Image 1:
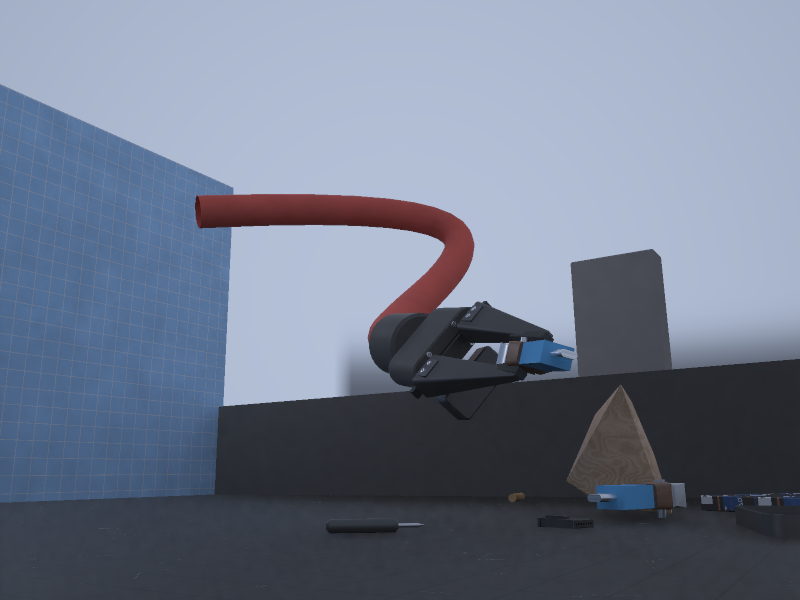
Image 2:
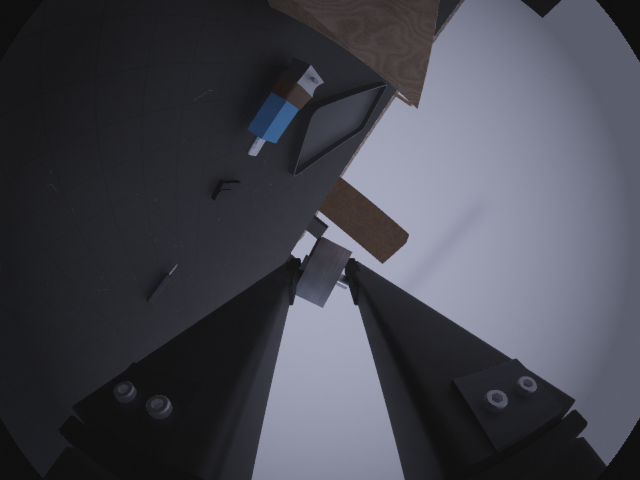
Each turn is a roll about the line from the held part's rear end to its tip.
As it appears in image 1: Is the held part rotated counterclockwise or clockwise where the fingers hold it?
Counterclockwise

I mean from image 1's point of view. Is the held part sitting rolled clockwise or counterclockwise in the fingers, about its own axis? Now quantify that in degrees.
27 deg counterclockwise

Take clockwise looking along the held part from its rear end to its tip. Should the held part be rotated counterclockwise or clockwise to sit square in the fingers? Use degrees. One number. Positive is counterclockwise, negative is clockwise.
27

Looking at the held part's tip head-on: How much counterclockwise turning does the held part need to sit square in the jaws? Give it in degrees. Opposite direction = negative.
-27
